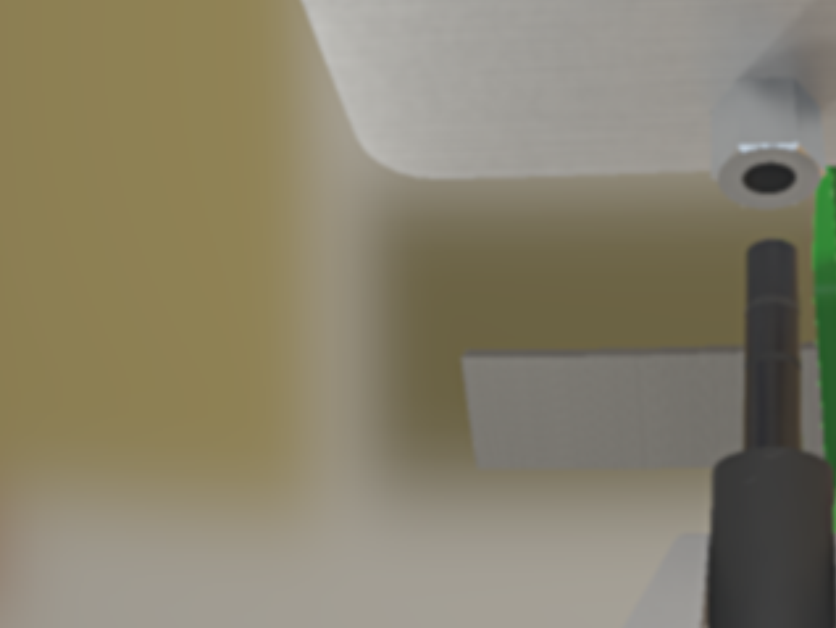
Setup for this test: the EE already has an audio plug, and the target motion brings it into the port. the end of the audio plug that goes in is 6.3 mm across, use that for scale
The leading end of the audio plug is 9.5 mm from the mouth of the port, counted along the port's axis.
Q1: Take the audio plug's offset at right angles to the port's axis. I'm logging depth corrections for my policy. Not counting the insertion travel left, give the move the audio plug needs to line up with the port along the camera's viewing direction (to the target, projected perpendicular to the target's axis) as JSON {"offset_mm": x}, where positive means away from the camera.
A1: {"offset_mm": -1.3}

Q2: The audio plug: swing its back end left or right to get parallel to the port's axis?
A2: Right

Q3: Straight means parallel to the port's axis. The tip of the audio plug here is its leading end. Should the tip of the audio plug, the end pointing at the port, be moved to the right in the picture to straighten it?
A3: No

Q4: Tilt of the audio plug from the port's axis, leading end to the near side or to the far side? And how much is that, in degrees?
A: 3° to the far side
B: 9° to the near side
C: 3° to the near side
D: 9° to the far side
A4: A

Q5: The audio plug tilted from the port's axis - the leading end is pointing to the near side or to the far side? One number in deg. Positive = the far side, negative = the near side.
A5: 3

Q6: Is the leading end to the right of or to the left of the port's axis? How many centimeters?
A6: Left, 0.01 cm
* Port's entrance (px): (769, 178)
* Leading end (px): (772, 248)
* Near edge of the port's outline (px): (768, 161)
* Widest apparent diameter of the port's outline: 55 px
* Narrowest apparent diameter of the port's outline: 33 px
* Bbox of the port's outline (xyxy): [741, 161, 796, 194]
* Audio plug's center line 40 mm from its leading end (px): (772, 561)
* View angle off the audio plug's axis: 53°
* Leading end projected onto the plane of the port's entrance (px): (769, 184)
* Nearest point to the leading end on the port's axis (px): (772, 242)
